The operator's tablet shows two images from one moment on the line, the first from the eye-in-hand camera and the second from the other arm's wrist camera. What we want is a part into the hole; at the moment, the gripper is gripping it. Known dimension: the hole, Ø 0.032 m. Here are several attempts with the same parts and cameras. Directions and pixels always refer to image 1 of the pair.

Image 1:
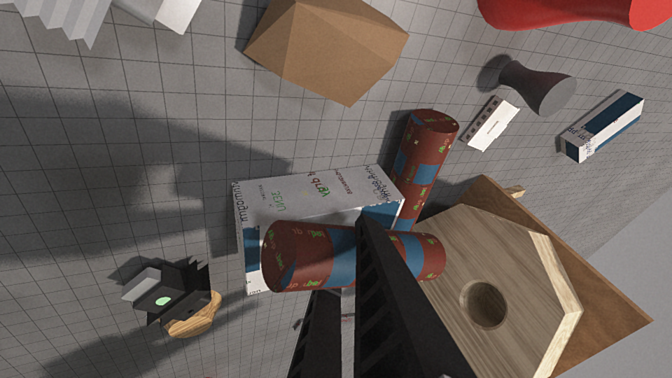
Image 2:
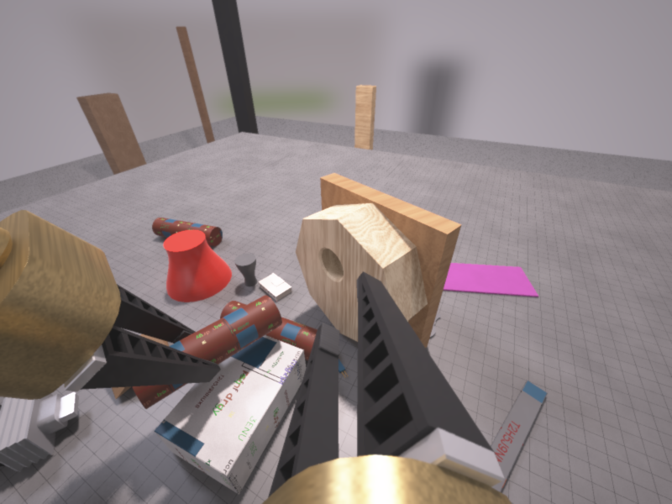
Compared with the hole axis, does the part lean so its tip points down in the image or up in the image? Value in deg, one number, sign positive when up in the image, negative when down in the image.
2.7
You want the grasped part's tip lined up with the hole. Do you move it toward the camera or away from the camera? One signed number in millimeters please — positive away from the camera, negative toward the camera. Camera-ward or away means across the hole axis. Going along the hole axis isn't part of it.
-5.8
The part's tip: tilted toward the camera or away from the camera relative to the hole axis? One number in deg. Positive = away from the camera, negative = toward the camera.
0.0
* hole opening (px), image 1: [482, 304]
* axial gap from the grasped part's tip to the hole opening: 60.1 mm

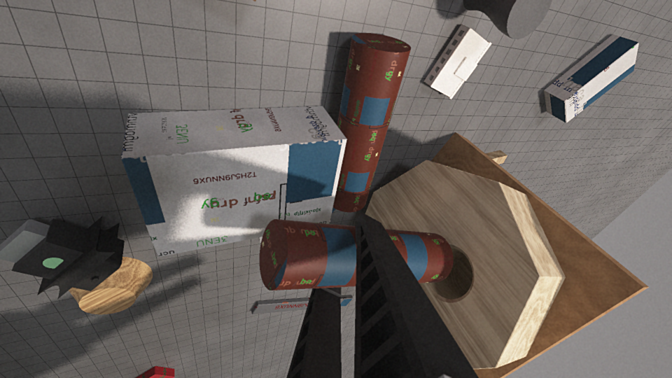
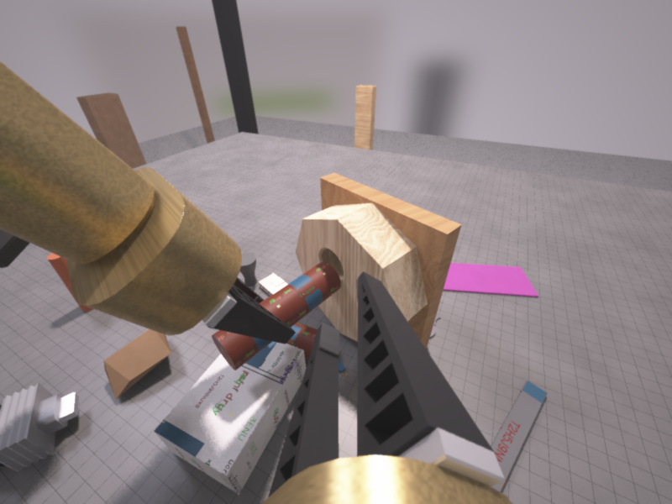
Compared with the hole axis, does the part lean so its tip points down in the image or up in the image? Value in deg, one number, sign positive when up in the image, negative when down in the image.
2.2
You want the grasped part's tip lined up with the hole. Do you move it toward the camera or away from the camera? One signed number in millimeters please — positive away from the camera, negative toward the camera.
-8.3
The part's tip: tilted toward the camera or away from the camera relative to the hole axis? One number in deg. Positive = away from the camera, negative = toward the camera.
-5.0
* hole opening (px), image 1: [446, 272]
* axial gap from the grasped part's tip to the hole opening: 3.0 mm

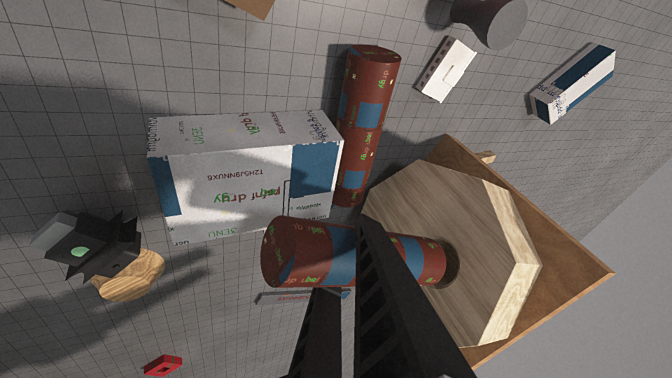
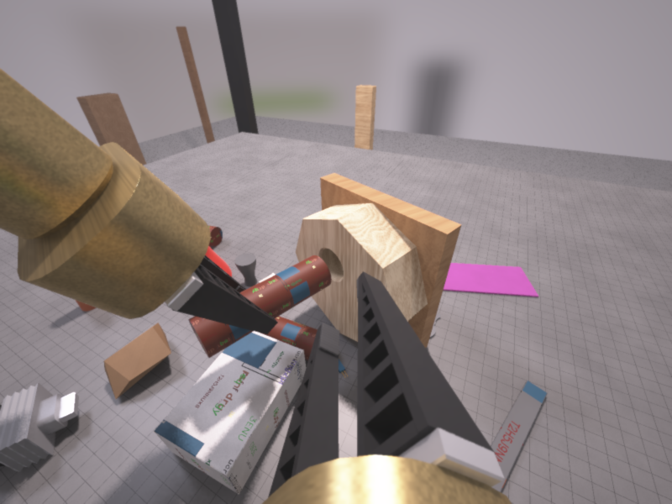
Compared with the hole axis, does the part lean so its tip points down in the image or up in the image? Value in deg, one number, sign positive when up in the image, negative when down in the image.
0.0
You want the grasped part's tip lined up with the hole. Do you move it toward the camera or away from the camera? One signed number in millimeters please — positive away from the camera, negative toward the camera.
0.0
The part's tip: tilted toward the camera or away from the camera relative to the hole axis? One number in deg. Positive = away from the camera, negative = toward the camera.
0.0
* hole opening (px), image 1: [435, 261]
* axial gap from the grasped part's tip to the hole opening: 12.6 mm

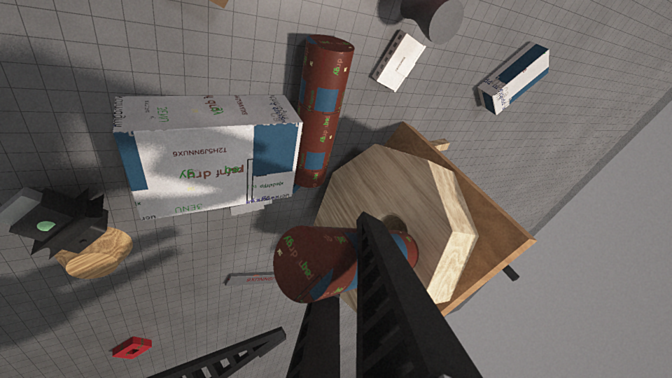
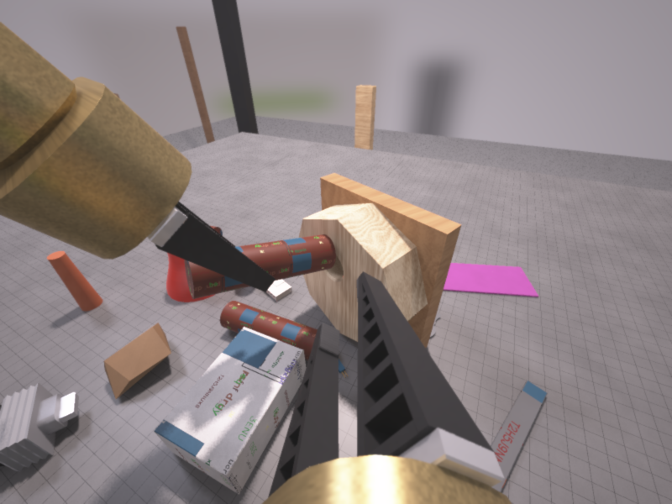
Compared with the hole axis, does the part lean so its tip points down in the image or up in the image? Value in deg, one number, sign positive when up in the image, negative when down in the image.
3.0
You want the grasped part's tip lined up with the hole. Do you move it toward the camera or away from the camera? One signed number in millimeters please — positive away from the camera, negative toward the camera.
12.7
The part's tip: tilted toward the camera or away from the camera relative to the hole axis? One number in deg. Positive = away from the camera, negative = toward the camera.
14.6
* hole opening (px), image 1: [387, 235]
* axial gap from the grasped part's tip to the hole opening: 4.6 mm
